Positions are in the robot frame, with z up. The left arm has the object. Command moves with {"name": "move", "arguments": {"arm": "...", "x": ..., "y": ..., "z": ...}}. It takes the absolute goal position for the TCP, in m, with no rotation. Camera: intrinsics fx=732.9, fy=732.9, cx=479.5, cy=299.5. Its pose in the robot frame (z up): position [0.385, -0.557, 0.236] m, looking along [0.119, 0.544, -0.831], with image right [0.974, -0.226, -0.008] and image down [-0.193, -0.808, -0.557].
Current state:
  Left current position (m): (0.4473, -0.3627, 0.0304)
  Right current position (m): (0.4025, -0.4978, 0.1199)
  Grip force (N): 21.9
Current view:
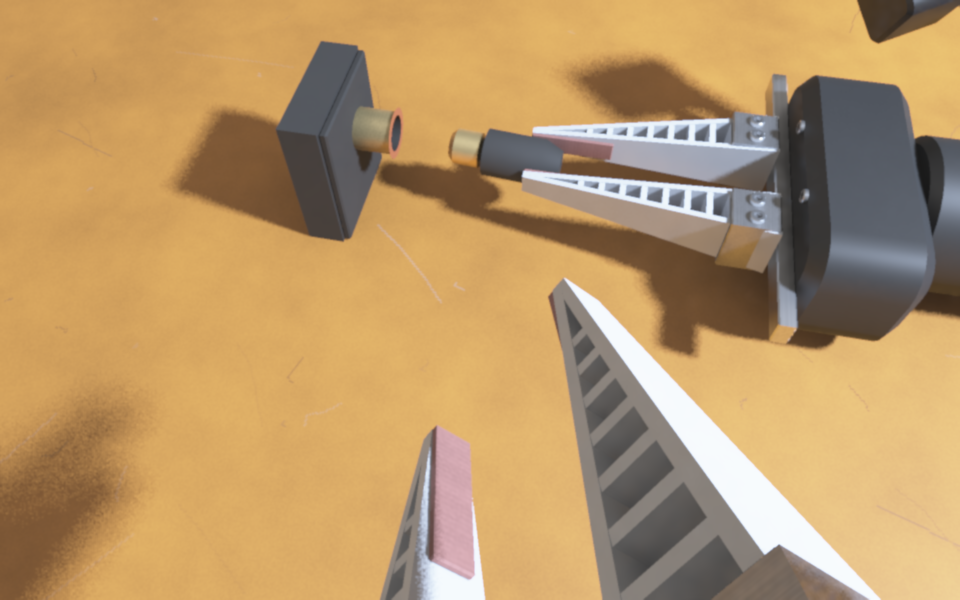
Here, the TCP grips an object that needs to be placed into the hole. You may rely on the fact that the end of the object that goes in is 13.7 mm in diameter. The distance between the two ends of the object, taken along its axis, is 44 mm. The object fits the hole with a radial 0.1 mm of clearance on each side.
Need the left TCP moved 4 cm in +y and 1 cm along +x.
{"name": "move", "arguments": {"arm": "left", "x": 0.4573, "y": -0.3227, "z": 0.0304}}
